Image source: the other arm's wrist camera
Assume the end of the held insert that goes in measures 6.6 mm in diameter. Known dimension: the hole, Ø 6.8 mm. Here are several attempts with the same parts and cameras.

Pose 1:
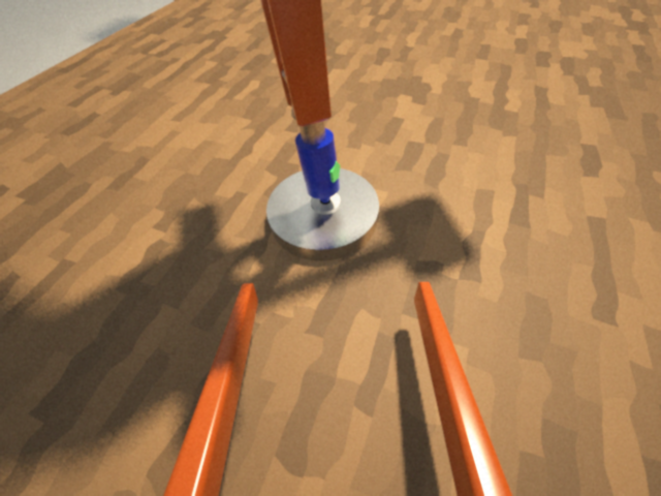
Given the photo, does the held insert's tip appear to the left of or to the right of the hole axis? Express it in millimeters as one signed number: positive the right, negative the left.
0

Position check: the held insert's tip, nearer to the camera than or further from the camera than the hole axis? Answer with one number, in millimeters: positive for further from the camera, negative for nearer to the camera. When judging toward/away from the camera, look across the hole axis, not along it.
-2

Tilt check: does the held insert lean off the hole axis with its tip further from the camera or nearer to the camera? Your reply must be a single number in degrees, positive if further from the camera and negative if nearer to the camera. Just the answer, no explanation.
-3

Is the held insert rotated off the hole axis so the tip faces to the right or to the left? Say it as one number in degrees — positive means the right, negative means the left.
4

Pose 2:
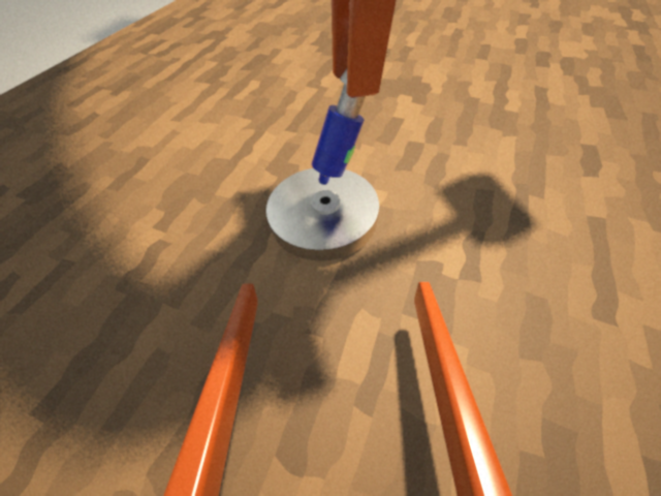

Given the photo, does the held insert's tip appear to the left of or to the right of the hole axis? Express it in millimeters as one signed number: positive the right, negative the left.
-1

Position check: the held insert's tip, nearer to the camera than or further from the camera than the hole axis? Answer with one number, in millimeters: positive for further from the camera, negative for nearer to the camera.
4

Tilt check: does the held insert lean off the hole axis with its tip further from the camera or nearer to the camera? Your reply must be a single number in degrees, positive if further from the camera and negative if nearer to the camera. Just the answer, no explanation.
-13

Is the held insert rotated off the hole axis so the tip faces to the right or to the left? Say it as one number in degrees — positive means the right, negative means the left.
-22

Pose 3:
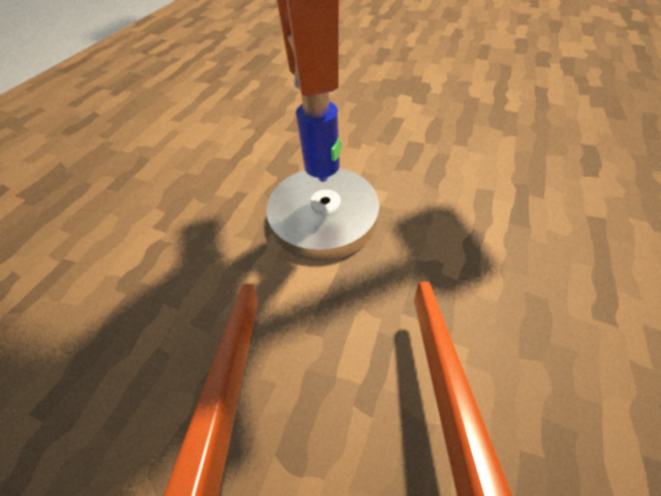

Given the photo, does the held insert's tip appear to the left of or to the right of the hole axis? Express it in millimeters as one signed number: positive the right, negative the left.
0

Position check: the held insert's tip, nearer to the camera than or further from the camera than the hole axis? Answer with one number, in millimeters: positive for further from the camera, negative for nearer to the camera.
0

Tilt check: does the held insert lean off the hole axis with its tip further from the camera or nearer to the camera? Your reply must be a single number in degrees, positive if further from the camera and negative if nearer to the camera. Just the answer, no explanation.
0

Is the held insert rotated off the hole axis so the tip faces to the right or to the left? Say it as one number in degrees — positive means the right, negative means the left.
0

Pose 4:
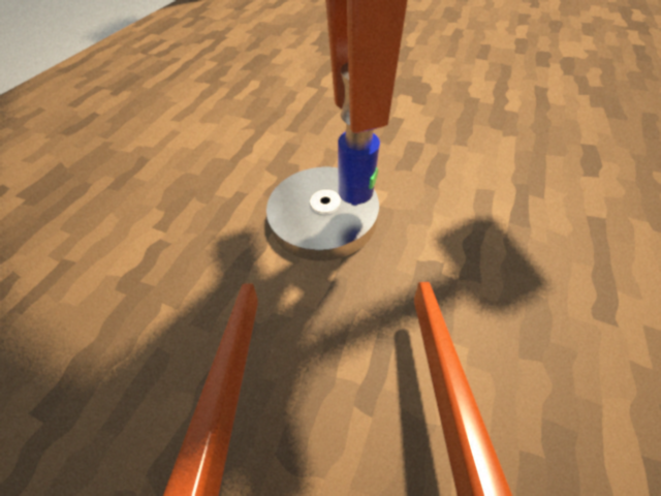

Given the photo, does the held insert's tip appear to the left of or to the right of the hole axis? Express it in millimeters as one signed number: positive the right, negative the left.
17

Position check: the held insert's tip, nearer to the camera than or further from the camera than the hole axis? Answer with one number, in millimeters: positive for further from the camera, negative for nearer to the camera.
-11

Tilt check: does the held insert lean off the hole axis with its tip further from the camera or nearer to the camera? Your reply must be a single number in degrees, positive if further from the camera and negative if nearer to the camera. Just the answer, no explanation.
2

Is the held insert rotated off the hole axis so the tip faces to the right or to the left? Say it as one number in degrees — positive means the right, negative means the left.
-2

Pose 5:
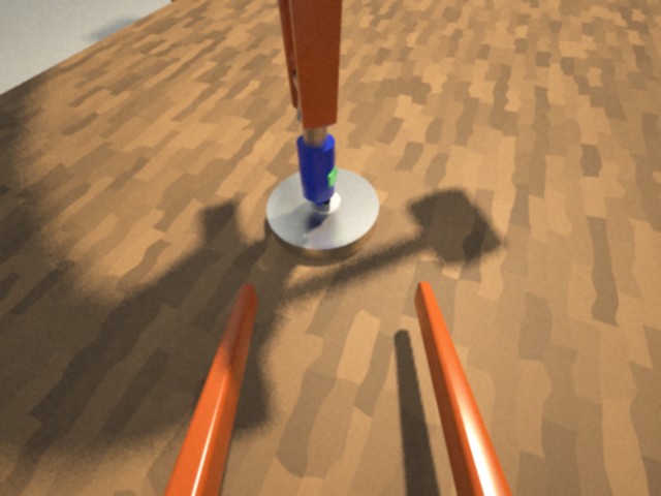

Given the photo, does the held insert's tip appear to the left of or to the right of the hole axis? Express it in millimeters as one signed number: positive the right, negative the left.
-4

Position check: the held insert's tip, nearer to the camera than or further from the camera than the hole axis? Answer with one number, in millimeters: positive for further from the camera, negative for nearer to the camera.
-2

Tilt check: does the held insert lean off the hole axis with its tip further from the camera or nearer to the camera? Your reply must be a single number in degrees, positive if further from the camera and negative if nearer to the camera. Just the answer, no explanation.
-3

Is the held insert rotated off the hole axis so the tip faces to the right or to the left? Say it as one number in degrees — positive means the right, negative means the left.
-3
